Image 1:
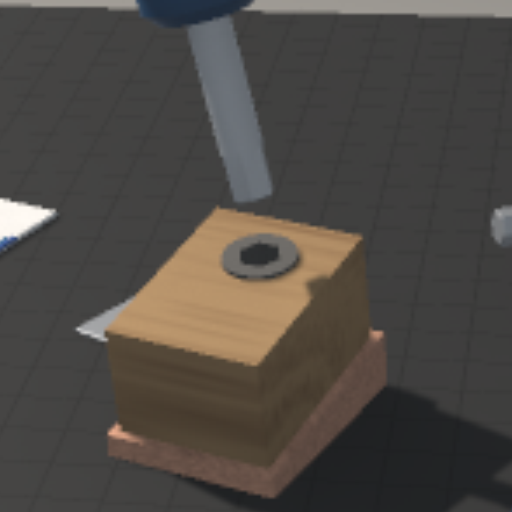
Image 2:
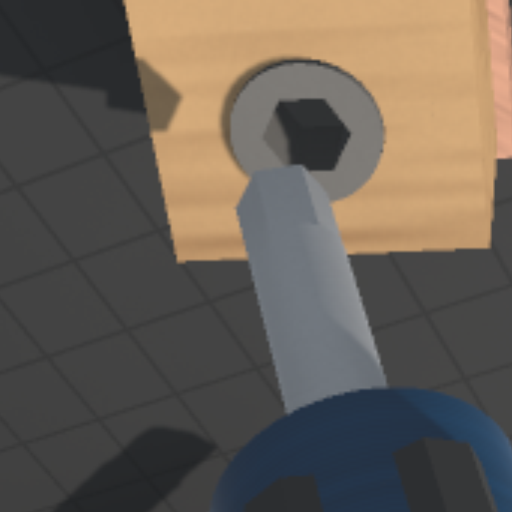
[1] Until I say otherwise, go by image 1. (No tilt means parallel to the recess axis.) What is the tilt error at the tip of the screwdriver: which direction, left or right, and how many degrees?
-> Right, 8°

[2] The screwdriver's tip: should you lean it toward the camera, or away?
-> away

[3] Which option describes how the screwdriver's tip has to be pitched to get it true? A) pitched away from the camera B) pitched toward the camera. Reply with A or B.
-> A

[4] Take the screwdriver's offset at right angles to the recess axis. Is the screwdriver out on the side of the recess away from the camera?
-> No

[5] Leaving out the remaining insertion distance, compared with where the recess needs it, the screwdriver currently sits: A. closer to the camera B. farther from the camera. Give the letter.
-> A

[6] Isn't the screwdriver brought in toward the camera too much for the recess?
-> Yes
